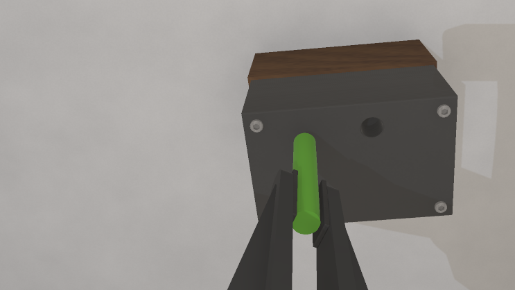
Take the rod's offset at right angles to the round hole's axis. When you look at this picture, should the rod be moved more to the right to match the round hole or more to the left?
right

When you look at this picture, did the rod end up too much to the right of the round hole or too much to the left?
left

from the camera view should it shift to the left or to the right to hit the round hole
to the right
